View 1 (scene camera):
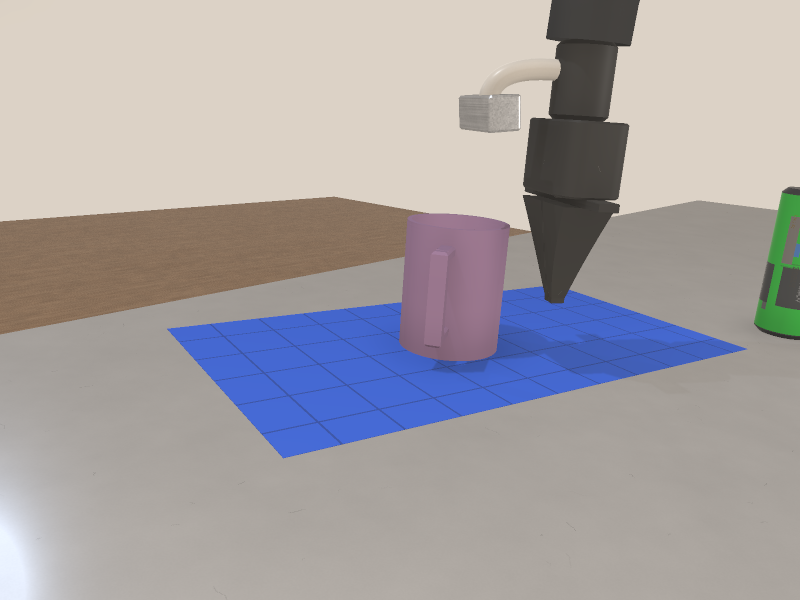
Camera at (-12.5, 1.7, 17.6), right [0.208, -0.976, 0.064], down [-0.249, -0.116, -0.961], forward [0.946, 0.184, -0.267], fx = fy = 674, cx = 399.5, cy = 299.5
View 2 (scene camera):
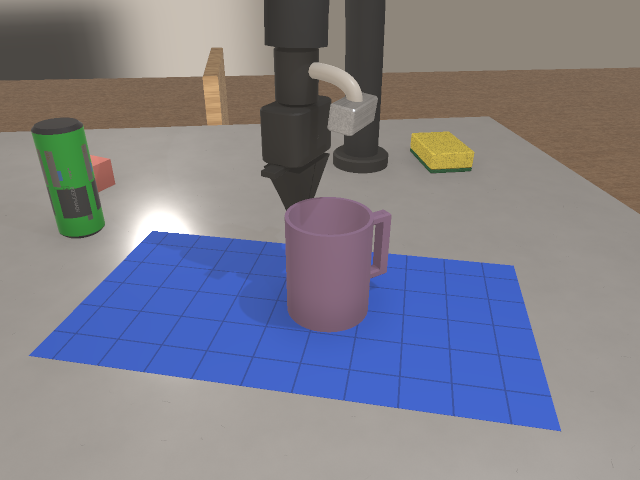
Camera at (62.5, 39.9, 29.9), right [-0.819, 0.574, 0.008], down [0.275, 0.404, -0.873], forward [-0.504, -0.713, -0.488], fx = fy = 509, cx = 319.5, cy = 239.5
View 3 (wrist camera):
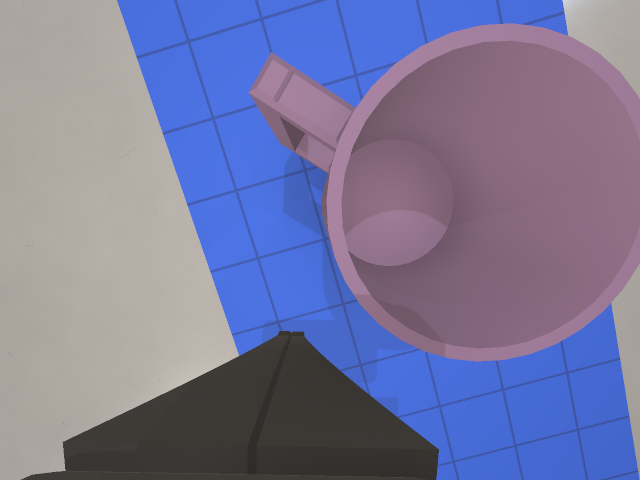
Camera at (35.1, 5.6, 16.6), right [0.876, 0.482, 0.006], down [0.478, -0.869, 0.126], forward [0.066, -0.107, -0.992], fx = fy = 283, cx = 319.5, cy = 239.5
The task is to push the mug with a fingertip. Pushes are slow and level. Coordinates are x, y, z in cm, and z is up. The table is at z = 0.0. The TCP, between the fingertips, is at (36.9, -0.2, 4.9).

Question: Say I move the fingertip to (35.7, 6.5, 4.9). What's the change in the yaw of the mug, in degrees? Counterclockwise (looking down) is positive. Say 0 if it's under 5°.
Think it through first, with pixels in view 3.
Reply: The push goes from (291, 342) to (343, 192).
In view 3, it goes mostly up.
The center of mass is at (401, 196). Projected to the push's height, it's at (406, 196).
The push's line passes left of the center of mass.
Pushing up, left of the center of mass, turns it clockwise.
Answer: -26
